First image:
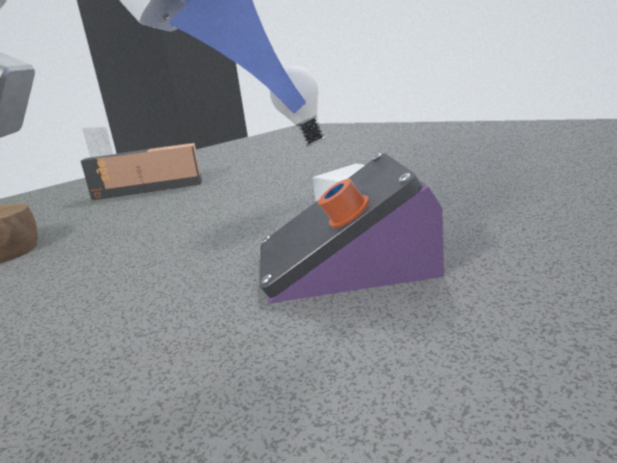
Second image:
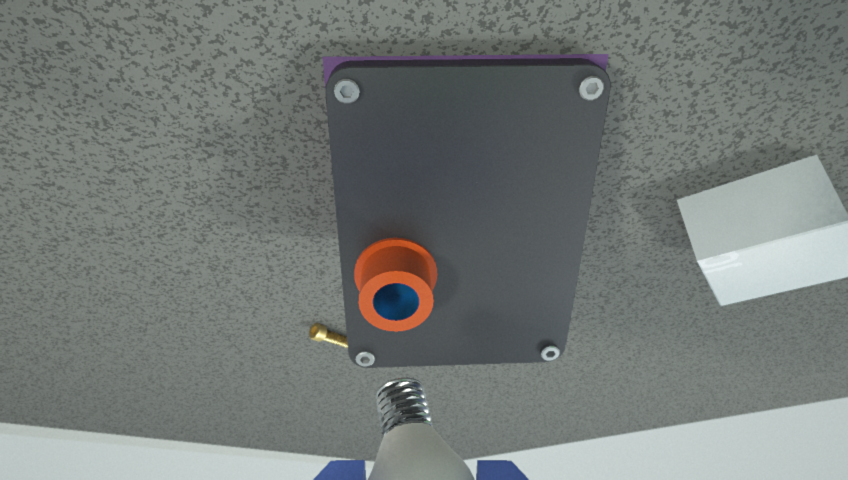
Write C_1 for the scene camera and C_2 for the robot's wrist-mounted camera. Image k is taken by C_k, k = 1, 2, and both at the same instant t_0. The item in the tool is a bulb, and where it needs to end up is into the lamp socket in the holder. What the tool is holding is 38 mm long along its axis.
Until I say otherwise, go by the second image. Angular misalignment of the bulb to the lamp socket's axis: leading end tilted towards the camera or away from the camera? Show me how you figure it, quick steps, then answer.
If it were straight, the bulb would be seen about 46° from end-on
It's seen about 59° from end-on
Its back end leans 59 - 46 = 13° away from the camera, so its leading end points towards the camera
Final answer: towards
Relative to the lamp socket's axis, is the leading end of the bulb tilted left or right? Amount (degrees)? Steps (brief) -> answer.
Leading end at (399, 390)
20 mm back along its center line: (415, 471)
If it were straight, that would be at (400, 461)
The difference has a component of 14.8 px right
At about 4.71 px/mm, that's 14.8 / 4.71 = 3.1 mm
Its back end leans asin(3.1 / 20) = 9° that way, so its leading end points left
Final answer: left, 9 deg
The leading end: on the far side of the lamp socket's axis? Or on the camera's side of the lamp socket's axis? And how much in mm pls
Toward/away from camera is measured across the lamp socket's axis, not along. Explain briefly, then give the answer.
The second image: leading end at (399, 390), lamp socket at (396, 302)
The first image: leading end at (316, 142), lamp socket at (333, 191)
Let g be the gap along the axis, d the offset away from the second image's camera, and s the offset to the right in the second image
s ≈ 0.6 mm
In the second image it looks 21.2 mm out along the axis: 0.6 g + 0.8 d = 21.2
In the first image it looks 24.4 mm out along the axis: 0.96 g - 0.01 d + 0.28 s = 24.4
Solving: g = 25.3 mm, d = 7.5 mm
Final answer: far side, 7.5 mm
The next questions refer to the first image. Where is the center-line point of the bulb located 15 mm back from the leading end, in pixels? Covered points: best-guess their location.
(303, 114)
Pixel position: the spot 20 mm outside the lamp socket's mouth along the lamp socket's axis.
(310, 160)
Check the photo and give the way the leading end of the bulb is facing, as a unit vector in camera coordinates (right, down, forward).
[0.41, 0.89, 0.20]
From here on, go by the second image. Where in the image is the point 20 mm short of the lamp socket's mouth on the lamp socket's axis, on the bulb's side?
(396, 352)
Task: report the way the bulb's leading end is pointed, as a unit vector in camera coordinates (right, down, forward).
[-0.20, -0.66, 0.72]
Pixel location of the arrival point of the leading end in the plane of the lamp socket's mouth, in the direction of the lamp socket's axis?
(398, 323)
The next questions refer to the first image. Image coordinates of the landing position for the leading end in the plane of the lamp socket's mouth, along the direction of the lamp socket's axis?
(345, 182)
